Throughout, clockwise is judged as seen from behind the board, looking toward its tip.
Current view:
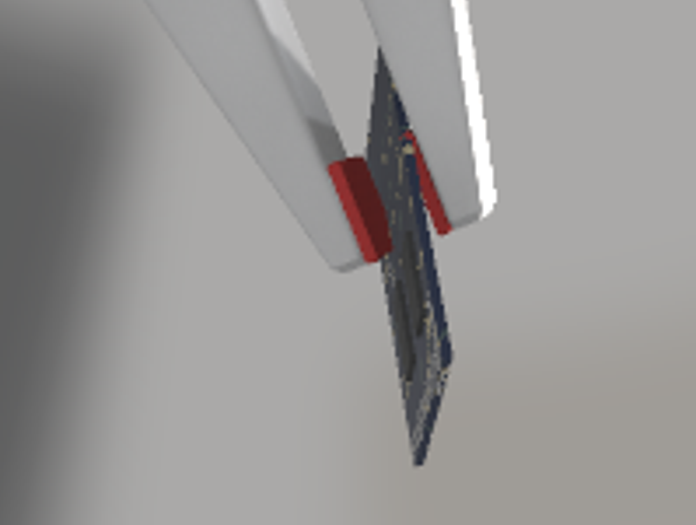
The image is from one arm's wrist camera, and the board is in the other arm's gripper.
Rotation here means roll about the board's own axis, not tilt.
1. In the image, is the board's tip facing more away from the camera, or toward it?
toward
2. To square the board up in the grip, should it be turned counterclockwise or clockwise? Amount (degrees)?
clockwise, 28 degrees
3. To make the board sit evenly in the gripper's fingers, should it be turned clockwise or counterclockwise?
clockwise
